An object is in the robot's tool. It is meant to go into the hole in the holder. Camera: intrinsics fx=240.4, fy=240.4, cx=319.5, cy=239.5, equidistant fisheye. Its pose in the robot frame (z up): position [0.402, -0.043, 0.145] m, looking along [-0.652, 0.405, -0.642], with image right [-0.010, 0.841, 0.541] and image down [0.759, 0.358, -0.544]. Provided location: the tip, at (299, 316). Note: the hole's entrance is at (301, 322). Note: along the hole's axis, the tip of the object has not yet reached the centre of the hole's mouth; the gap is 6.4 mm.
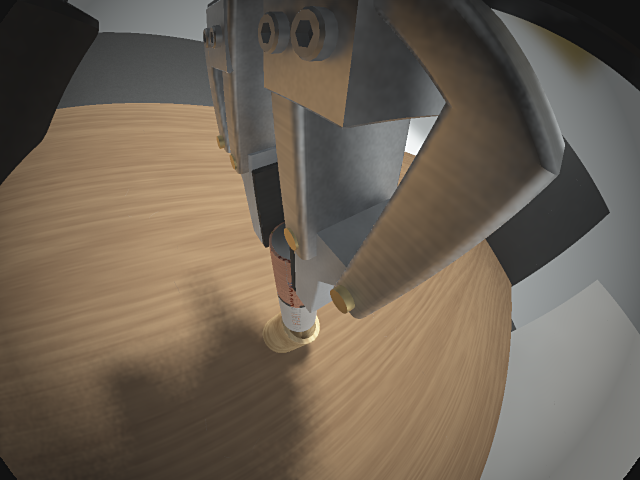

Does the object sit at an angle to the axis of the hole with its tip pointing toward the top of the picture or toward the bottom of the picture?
down
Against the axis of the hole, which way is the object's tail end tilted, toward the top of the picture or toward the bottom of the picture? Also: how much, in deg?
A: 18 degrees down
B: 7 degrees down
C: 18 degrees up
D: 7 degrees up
C
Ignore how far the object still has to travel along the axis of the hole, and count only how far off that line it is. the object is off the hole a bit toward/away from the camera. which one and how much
toward, 3.5 mm
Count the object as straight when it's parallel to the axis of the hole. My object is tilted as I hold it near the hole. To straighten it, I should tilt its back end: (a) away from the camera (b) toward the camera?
a
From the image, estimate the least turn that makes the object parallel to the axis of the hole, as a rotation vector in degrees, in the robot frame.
[-29, -1, 0]
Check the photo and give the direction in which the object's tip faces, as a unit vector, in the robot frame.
[-0.01, 0.48, -0.88]
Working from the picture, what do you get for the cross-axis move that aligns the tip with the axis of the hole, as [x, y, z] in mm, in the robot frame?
[0.7, 5.2, 0.0]
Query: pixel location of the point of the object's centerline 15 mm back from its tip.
(298, 305)
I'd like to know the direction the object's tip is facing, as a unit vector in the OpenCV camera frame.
[-0.07, 0.64, 0.77]
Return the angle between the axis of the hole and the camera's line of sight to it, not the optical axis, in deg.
34
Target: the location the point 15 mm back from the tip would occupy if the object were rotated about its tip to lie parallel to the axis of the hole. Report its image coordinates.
(313, 306)
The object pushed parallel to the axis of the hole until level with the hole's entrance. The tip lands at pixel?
(293, 319)
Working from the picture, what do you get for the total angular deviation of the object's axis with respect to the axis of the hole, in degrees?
29
